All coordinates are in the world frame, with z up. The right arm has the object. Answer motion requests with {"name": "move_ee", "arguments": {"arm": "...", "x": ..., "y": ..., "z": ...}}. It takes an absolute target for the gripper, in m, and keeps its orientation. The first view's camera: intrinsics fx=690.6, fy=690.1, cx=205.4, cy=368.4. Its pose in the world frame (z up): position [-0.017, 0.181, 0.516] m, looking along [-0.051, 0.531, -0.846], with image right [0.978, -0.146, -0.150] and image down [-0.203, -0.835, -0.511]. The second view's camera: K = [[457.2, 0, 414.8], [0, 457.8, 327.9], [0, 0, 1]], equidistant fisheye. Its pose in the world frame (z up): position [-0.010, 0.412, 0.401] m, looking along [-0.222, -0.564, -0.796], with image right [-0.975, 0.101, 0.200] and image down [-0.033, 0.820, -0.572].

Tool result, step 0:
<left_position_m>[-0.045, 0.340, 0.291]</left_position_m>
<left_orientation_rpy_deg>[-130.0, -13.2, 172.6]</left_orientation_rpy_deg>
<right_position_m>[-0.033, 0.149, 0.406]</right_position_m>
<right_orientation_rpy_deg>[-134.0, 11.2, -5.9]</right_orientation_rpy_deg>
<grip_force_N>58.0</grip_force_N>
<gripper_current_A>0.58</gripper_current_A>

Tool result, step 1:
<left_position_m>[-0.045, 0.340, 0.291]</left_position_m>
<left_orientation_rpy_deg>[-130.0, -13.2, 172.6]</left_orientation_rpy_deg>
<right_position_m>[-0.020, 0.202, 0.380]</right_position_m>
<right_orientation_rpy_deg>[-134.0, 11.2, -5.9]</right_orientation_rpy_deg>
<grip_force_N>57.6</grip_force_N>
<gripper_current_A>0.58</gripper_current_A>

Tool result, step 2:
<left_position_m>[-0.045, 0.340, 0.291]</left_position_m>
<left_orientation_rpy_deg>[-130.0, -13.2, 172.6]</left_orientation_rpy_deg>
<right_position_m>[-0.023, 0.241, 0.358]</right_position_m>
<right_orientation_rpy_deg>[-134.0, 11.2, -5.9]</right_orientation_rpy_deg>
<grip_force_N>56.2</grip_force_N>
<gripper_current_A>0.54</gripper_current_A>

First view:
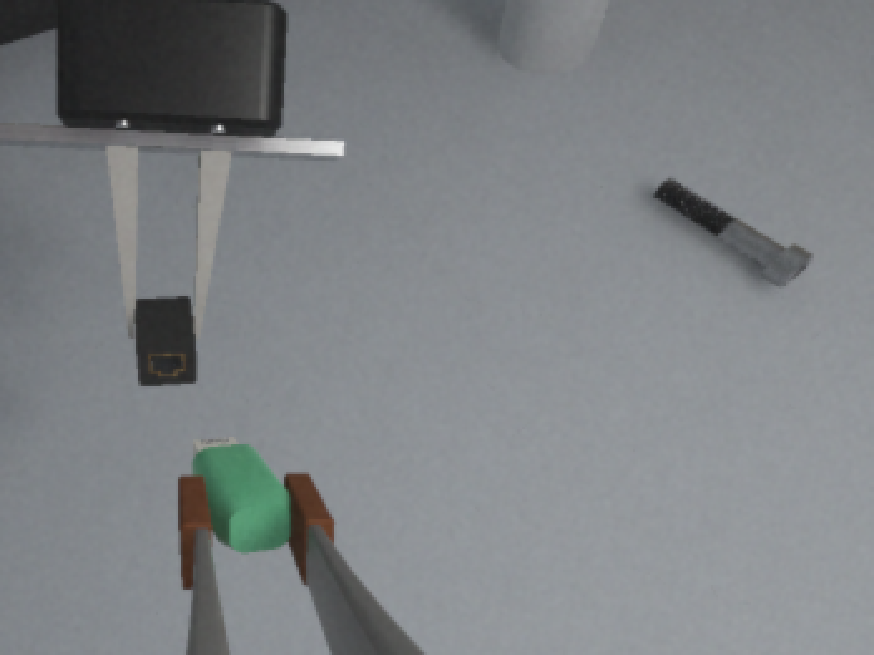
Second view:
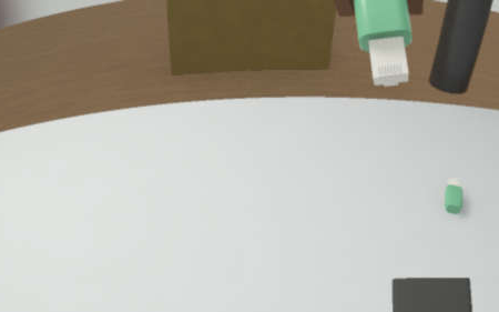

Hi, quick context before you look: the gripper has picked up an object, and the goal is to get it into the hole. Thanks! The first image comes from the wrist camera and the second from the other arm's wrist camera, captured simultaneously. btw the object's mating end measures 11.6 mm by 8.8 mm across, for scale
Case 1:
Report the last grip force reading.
56.2 N
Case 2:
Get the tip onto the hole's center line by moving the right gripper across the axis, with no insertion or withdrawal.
{"name": "move_ee", "arguments": {"arm": "right", "x": -0.038, "y": 0.235, "z": 0.340}}
